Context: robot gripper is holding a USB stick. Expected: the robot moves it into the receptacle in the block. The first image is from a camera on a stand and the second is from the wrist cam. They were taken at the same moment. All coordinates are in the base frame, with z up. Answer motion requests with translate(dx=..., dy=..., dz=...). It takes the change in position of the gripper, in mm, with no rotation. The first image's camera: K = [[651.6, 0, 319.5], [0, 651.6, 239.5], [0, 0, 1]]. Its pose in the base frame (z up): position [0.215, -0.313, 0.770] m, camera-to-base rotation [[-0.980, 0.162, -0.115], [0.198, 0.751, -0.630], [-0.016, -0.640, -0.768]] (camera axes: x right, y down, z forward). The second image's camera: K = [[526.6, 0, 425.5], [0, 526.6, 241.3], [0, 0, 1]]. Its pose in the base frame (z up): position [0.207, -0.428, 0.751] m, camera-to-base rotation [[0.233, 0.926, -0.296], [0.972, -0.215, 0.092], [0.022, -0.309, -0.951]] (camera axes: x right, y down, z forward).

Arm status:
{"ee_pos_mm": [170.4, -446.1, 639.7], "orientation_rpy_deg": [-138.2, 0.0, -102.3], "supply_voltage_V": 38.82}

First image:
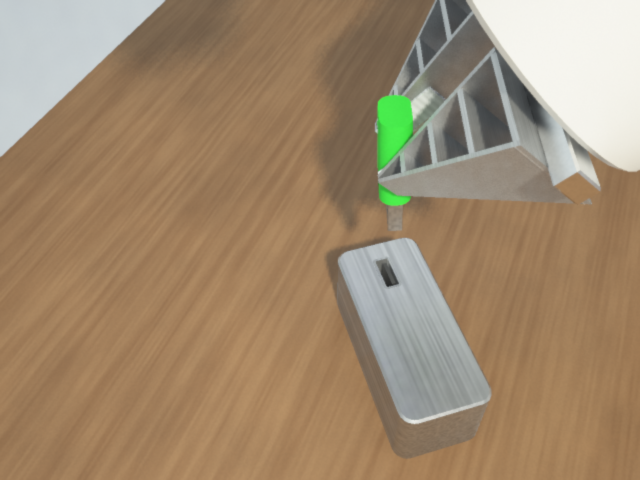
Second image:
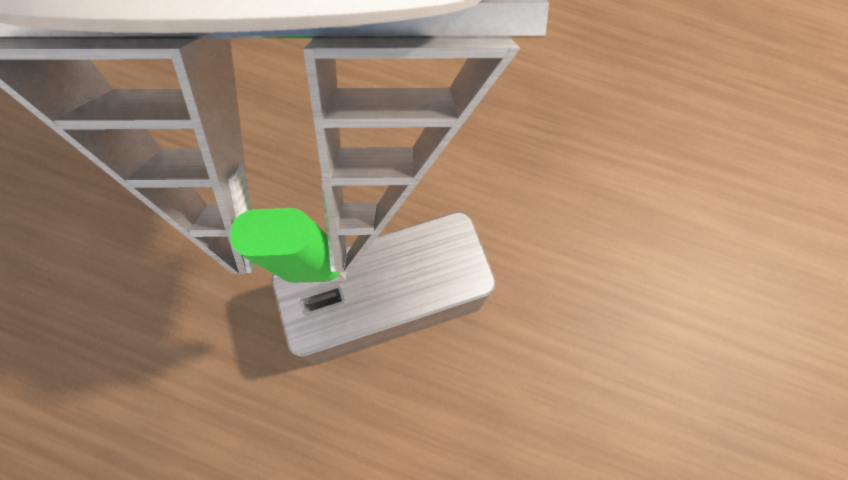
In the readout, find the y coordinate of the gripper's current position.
-446.1
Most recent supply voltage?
38.82 V
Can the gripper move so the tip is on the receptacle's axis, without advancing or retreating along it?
translate(dx=-1.9, dy=-6.3, dz=0.0)
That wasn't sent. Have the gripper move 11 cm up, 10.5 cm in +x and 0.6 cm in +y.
translate(dx=105.0, dy=6.0, dz=110.0)
